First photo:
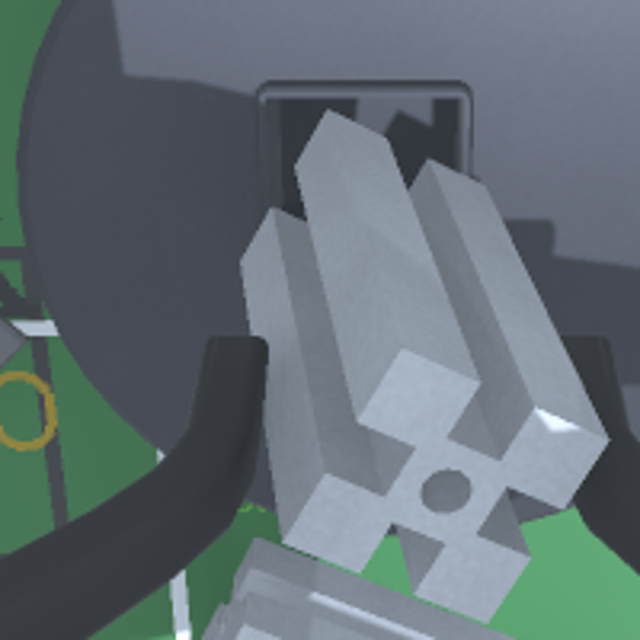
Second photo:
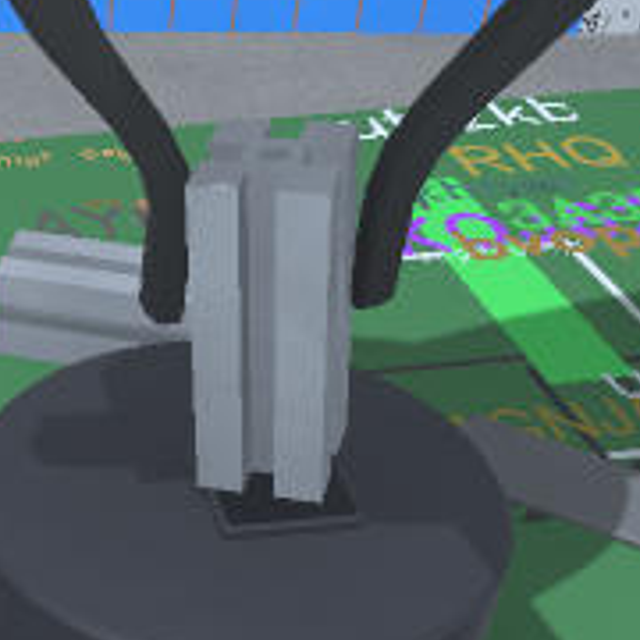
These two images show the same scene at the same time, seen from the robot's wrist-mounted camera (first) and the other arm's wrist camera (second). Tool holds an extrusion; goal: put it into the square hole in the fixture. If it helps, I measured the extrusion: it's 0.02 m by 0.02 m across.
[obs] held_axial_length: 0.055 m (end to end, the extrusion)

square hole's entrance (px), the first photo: (365, 188)
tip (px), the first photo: (362, 223)
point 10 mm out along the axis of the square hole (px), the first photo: (362, 225)
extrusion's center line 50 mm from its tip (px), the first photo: (436, 459)
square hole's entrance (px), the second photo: (275, 479)
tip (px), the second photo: (272, 456)
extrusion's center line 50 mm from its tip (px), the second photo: (273, 186)
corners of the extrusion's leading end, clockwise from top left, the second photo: (228, 413), (346, 426), (320, 502), (197, 486)
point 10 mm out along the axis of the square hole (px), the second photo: (284, 430)
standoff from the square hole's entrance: 2.5 mm
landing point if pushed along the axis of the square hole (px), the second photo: (270, 468)
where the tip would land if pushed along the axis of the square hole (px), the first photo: (363, 214)
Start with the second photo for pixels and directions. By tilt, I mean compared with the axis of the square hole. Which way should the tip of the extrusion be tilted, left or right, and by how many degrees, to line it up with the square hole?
Left, 8 degrees
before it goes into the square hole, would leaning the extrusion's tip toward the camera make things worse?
no
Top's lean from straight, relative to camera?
4° toward the camera.
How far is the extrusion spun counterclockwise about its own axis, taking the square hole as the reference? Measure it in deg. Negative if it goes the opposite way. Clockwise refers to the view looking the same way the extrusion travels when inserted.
-30
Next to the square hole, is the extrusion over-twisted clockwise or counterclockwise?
clockwise
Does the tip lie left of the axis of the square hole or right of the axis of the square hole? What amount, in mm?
left, 1.0 mm
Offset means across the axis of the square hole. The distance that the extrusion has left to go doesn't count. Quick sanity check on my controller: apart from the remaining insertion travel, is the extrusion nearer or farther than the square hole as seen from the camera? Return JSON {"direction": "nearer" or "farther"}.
{"direction": "farther"}
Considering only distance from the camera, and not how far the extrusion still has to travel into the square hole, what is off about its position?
It is too far from the camera
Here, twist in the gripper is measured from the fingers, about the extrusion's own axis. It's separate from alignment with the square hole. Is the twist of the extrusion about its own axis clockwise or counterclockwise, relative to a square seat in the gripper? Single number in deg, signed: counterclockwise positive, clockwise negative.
-30
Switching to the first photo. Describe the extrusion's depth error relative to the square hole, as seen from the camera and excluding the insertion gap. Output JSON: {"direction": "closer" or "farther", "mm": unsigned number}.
{"direction": "farther", "mm": 3.1}
